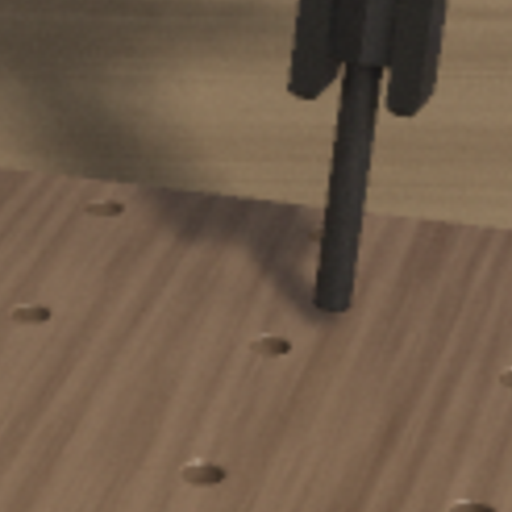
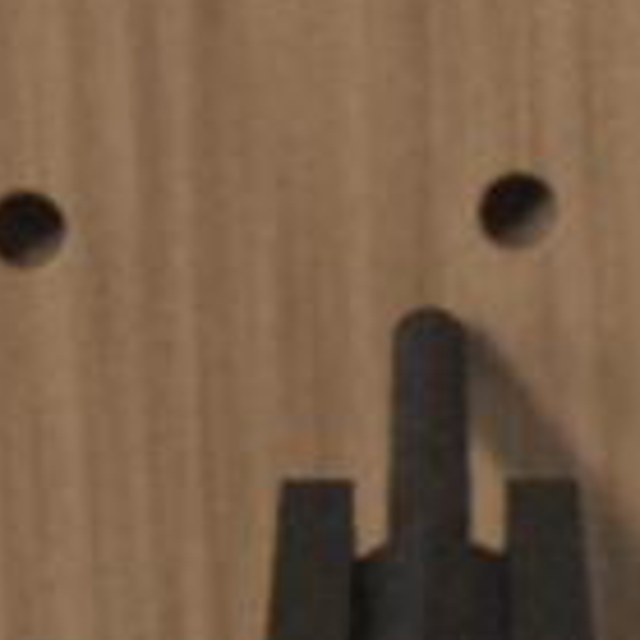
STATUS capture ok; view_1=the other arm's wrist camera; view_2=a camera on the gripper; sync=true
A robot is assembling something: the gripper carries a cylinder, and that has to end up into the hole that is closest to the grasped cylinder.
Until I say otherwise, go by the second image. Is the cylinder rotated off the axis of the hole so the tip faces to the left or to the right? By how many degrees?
Right, 6°
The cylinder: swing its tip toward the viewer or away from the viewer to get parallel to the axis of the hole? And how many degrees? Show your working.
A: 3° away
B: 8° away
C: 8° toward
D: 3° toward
Tip at (429, 339)
30 mm back along its center line: (429, 579)
If it were straight, that would be at (462, 499)
The difference has a component of 71.0 px away from the viewer
At about 17.94 px/mm, that's 71.0 / 17.94 = 4.0 mm
Its back end leans asin(4.0 / 30) = 8° that way, so its tip points toward the viewer
So: B
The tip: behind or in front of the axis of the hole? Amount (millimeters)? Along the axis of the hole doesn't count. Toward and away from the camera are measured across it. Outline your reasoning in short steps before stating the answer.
The second image: tip at (429, 339), hole at (519, 213)
The first image: tip at (331, 306), hole at (270, 344)
Let g be the gap along the axis, d the offset away from the second image's camera, and s the offset to the right in the second image
s ≈ -7.6 mm
In the second image it looks 5.3 mm out along the axis: 0.25 g + 0.96 d + 0.08 s = 5.3
In the first image it looks 4.9 mm out along the axis: 0.88 g + 0.47 d - 0.01 s = 4.9
Solving: g = 2.5 mm, d = 5.5 mm
So: Behind, 5.5 mm
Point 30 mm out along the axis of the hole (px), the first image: (275, 116)
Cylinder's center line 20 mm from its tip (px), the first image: (352, 149)
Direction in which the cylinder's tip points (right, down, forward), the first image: [-0.10, 0.92, 0.39]
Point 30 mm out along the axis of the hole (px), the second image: (570, 348)
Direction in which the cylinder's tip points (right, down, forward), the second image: [0.01, -0.43, 0.90]
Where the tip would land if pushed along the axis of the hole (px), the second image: (426, 327)
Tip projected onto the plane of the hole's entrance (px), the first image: (331, 324)
